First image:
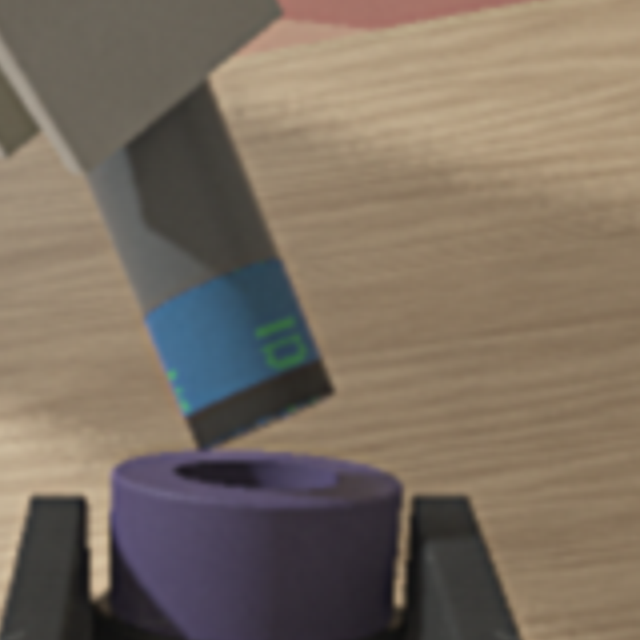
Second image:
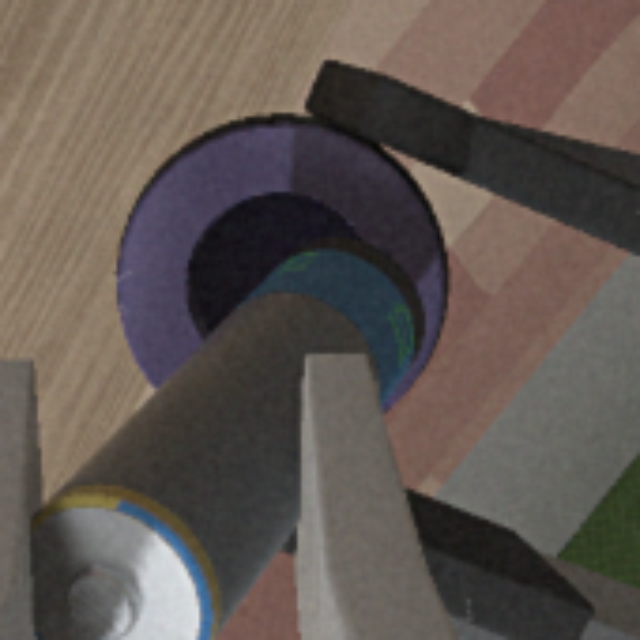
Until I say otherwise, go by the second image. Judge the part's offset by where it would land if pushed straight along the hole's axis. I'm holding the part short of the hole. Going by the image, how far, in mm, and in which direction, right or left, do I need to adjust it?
6 mm, left
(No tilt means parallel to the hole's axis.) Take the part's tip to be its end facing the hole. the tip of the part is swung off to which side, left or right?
right
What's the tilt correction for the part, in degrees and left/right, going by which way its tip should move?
19° left
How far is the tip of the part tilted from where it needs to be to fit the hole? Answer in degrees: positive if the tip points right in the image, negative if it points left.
+19°
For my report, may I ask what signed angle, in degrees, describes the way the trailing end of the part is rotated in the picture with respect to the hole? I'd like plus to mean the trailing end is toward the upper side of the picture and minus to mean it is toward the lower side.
-19°
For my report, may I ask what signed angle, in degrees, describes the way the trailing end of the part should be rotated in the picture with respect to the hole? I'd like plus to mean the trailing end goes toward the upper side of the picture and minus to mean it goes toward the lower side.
+19°
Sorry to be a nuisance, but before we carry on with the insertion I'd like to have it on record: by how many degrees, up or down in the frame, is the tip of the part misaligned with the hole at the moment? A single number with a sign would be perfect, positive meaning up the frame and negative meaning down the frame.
+19°
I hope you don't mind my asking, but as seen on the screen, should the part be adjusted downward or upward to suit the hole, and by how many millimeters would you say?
Upward, 2 mm
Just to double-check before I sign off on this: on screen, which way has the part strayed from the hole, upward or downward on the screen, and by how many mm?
Downward, 2 mm
